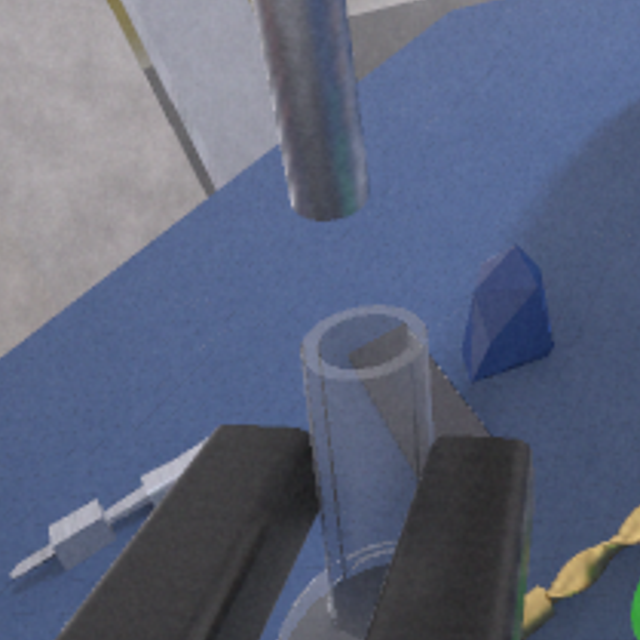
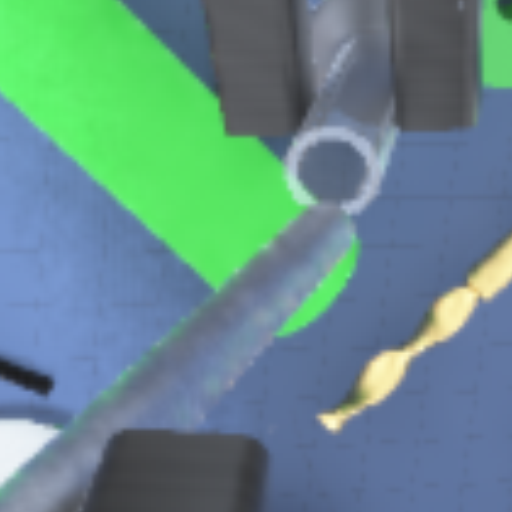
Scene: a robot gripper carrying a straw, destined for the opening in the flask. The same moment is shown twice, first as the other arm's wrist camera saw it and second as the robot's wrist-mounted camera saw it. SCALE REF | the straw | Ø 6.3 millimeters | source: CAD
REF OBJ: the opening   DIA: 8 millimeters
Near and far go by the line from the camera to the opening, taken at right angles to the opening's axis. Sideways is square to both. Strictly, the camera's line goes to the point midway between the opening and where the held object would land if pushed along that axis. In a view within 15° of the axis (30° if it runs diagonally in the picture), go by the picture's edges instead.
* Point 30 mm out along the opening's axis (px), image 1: (336, 20)
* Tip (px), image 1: (331, 195)
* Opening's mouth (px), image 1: (364, 340)
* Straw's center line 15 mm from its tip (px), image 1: (306, 43)
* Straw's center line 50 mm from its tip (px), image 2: (145, 415)
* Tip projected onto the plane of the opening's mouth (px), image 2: (348, 172)
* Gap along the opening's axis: 14.5 mm
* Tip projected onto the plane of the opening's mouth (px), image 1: (345, 338)
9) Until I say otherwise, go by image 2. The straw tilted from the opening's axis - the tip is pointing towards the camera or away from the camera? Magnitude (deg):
Away, 11 degrees
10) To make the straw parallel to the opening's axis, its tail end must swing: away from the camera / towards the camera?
Away
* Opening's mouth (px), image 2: (332, 171)
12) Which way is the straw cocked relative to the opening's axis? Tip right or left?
Right
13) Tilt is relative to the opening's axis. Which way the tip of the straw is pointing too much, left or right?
It points too much to the right.
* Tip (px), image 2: (324, 232)
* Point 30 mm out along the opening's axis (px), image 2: (272, 310)
